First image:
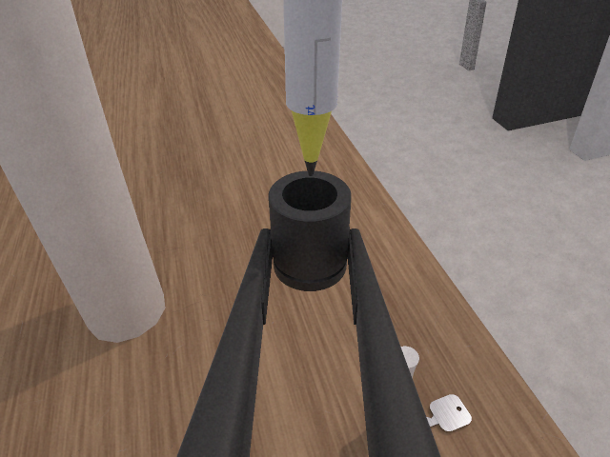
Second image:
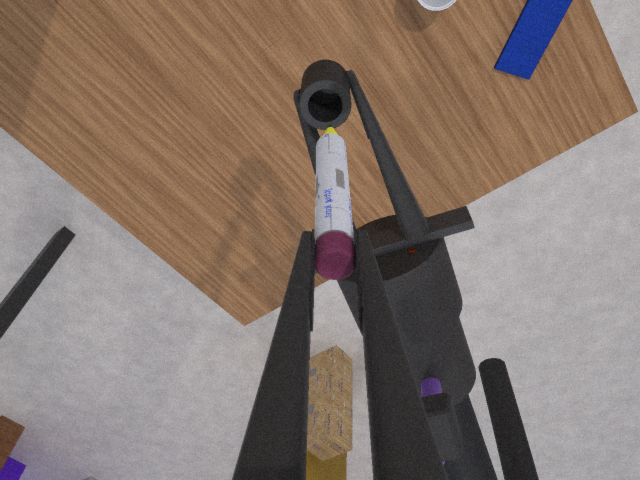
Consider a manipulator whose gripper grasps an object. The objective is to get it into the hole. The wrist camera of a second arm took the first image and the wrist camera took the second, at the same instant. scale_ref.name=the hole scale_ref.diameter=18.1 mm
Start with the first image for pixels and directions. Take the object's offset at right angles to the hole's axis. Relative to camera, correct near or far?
Far
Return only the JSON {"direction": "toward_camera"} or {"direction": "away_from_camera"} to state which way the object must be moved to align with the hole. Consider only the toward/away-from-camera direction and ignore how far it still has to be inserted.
{"direction": "away_from_camera"}
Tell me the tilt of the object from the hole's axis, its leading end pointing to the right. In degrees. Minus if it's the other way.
-1
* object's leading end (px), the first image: (310, 174)
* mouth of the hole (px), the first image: (309, 193)
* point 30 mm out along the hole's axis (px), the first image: (309, 110)
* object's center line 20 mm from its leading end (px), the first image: (311, 115)
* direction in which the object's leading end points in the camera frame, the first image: [-0.01, 0.76, 0.65]
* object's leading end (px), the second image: (330, 125)
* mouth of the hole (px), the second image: (325, 106)
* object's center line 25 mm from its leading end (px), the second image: (330, 148)
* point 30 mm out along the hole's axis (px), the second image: (325, 131)
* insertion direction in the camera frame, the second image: [0.00, -0.59, 0.80]
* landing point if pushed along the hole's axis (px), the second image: (330, 116)
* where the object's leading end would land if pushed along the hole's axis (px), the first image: (310, 205)
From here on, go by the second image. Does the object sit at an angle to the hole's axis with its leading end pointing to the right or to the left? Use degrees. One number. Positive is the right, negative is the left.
-1
